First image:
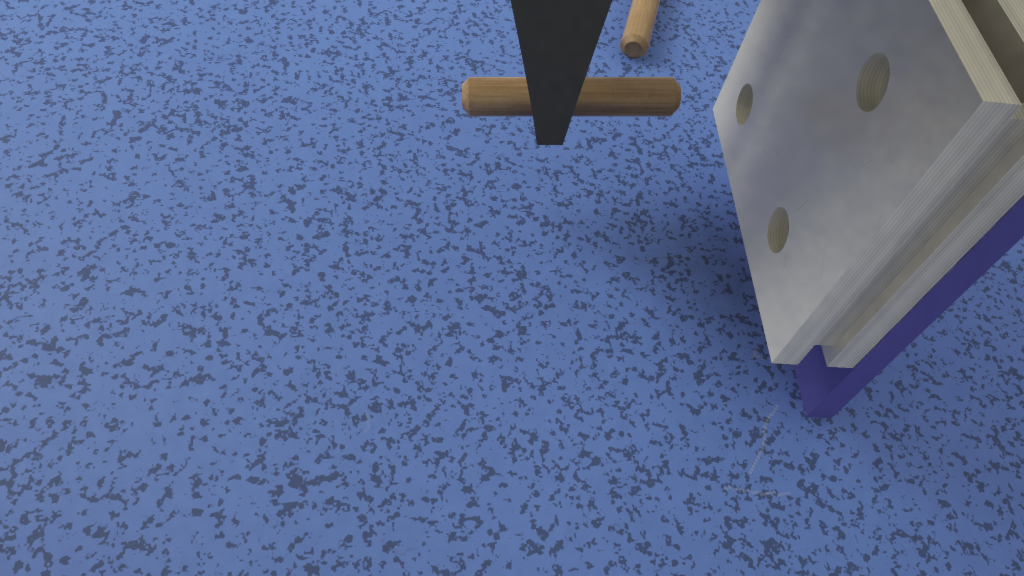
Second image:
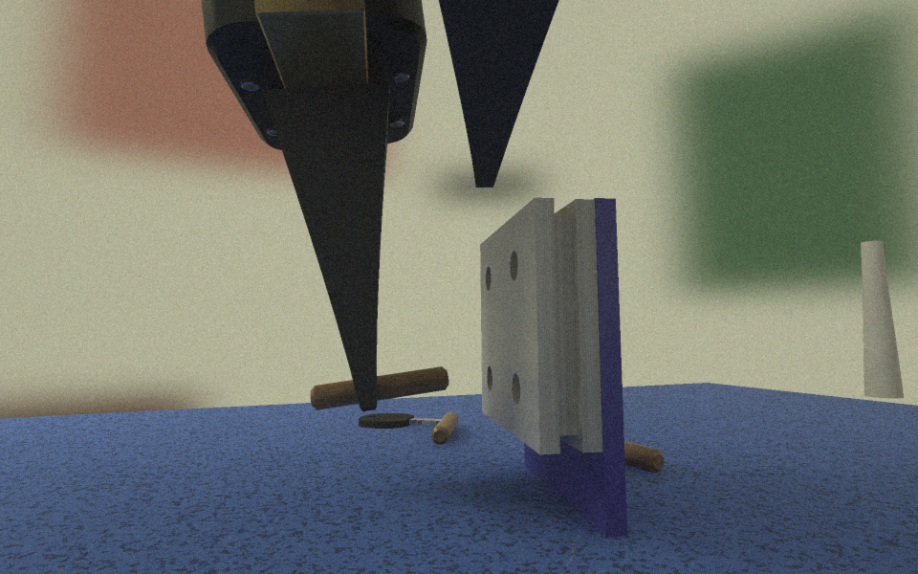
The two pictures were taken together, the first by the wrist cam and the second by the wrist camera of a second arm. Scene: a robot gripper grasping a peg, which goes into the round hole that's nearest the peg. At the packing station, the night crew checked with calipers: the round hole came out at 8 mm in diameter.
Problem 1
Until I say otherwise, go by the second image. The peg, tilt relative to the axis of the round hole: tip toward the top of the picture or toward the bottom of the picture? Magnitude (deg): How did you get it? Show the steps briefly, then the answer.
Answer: Tip at (447, 377)
30 mm back along its center line: (350, 392)
If it were straight, that would be at (349, 379)
The difference has a component of 12.9 px toward the bottom of the picture
At about 3.36 px/mm, that's 12.9 / 3.36 = 3.8 mm
Its tail end leans asin(3.8 / 30) = 7° that way, so its tip points toward the top of the picture
Answer: up, 7°
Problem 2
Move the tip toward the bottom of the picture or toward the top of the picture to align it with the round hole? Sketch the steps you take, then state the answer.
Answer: Tip at (447, 377), round hole at (489, 378)
Gap along the axis ≈ 13.5 mm
Pushed straight in, it lands at (489, 376)
Its miss has a component of 1.9 px toward the top of the picture
Scale that way ≈ 3.21 px/mm
Offset = 1.9 / 3.21 = 0.6 mm
Answer: down
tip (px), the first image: (678, 96)
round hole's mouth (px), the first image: (744, 104)
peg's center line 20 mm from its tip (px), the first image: (574, 96)
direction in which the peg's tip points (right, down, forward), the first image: [1.00, 0.00, 0.00]
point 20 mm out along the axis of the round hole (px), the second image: (426, 379)
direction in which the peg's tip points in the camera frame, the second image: [0.98, -0.12, 0.16]
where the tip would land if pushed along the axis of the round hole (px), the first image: (745, 103)
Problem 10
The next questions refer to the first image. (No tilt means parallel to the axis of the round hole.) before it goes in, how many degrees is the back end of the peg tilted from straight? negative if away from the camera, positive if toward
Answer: -5°
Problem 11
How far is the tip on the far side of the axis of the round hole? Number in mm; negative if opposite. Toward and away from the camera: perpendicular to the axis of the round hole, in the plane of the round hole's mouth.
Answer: -0.8
